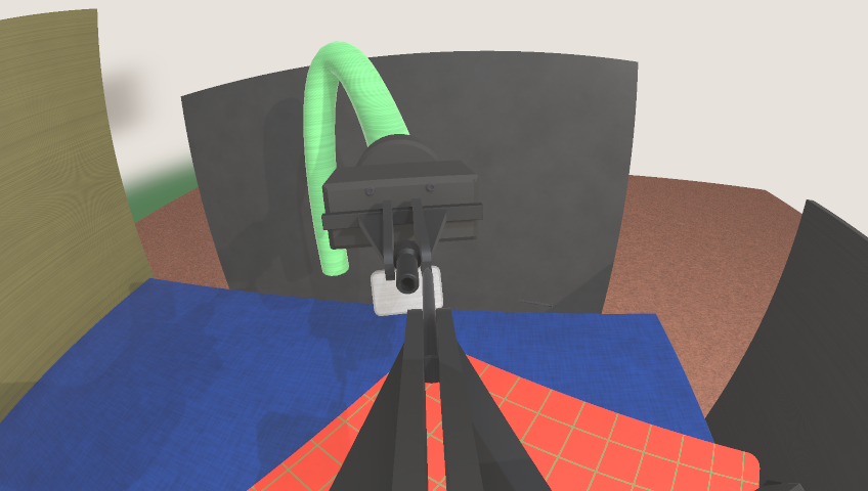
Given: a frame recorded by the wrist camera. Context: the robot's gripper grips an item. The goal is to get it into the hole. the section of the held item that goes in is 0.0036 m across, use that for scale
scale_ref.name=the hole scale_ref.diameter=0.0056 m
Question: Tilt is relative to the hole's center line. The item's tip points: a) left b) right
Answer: b
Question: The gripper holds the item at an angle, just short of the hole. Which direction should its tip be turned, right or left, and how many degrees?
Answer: Left, 2 degrees
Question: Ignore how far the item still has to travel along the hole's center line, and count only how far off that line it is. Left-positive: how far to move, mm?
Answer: 7.3 mm
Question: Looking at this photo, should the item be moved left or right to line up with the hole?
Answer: It should be moved left.
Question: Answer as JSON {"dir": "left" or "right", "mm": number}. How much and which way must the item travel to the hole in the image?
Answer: {"dir": "left", "mm": 7.3}
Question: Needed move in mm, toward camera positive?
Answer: -8.4 mm
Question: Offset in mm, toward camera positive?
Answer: 8.4 mm
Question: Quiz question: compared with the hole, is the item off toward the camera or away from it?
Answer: Toward it
